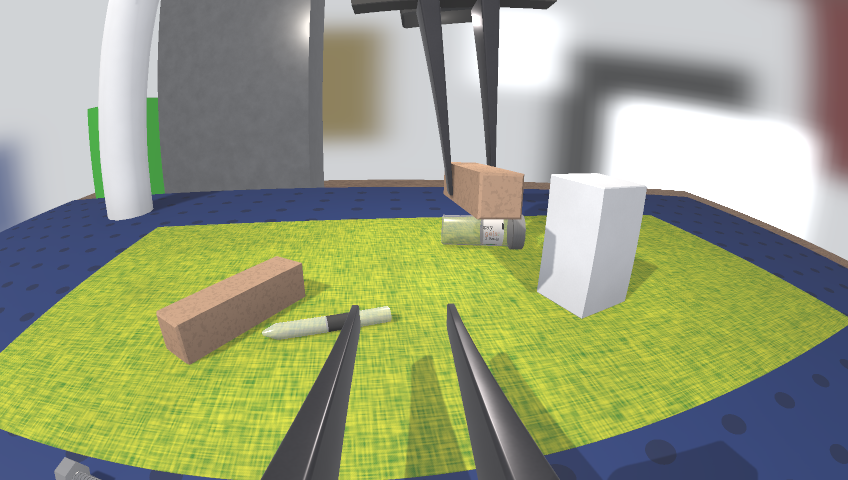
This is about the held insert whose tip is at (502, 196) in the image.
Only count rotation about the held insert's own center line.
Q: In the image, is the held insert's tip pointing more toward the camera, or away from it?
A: toward
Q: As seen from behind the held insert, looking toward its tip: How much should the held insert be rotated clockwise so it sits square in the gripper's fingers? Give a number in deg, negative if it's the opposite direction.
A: 6.0
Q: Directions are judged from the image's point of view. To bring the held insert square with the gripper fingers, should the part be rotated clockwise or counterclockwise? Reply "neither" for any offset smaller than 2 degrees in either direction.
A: counterclockwise
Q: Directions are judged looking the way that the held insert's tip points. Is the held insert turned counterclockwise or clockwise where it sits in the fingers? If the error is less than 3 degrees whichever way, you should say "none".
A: counterclockwise
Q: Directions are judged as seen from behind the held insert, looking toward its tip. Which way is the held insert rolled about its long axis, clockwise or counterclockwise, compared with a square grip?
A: counterclockwise
